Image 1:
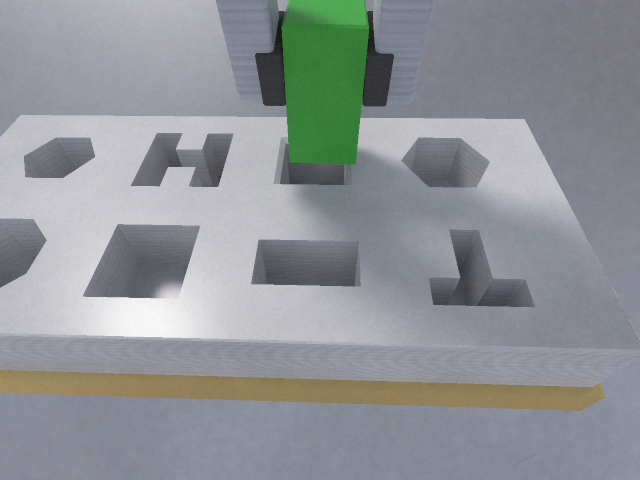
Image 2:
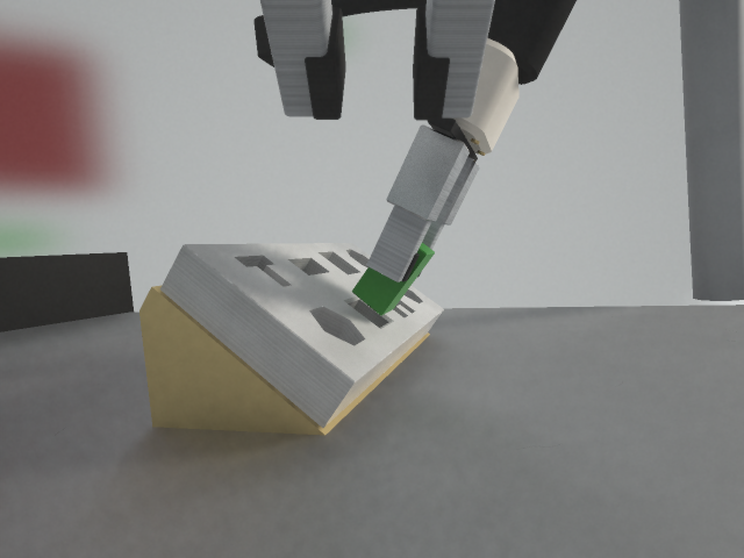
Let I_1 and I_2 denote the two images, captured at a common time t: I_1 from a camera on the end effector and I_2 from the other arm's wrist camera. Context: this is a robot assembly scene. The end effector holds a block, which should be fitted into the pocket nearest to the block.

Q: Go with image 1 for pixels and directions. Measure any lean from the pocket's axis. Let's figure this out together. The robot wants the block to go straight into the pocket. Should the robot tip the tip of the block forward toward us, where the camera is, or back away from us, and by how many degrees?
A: Back away from us, 2 degrees.
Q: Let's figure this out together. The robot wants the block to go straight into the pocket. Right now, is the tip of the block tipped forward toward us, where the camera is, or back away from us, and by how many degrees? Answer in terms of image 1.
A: Forward toward us, 2 degrees.
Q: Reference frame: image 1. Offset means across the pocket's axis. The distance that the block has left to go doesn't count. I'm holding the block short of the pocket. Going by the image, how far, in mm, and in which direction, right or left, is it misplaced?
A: 3.8 mm, right
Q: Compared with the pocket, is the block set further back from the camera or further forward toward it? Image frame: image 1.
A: Further forward
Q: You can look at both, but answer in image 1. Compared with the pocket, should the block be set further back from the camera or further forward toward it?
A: Further back
